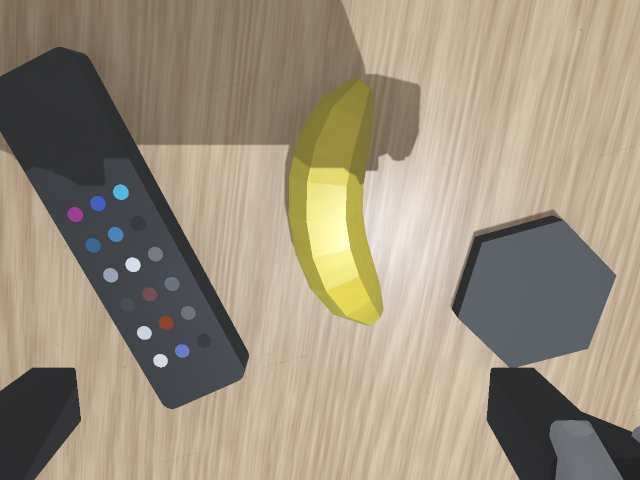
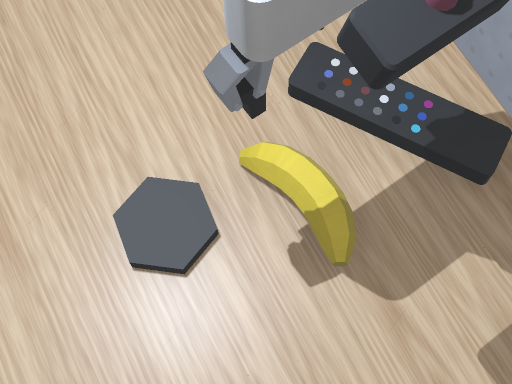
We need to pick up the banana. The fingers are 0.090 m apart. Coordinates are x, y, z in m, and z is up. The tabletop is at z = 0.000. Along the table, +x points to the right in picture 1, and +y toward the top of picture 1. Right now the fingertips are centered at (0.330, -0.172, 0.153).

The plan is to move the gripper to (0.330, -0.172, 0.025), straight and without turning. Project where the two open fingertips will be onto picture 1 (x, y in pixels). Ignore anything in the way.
(202, 251) and (401, 251)

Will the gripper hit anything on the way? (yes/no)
no

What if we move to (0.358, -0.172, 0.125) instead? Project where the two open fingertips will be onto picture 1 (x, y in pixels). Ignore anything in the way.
(226, 343) and (560, 343)

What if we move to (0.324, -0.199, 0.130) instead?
(100, 444) and (431, 444)
